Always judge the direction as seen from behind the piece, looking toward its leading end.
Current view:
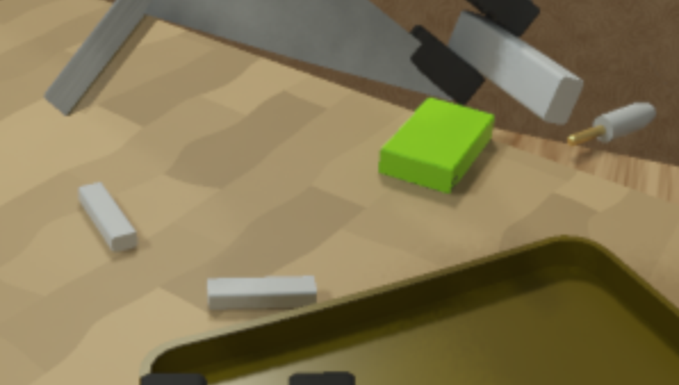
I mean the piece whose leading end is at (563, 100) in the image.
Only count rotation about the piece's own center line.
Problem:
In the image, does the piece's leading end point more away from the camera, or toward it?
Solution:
toward

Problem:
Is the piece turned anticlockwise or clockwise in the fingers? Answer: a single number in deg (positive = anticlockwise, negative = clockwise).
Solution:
-20.5

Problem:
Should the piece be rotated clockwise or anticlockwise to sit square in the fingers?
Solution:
anticlockwise
